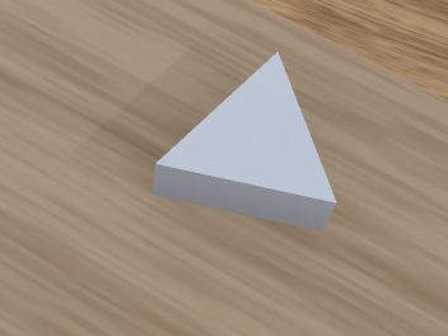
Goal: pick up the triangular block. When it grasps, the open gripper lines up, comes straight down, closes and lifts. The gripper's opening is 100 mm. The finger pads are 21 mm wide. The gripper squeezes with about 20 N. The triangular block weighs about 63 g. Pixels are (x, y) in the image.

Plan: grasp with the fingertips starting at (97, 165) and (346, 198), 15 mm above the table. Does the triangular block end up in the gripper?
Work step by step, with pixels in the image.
Way in: clear.
The fingers overlap it by 19 mm from their tips.
Width at the pads: 68 mm
Once gripped, the pads press on it about 10° from head-on.
Weight: about 63 g
Center of mass: (251, 154), 15 mm horizontally from the middle of where it's gripped
The pads can hold that.
Answer: Yes.
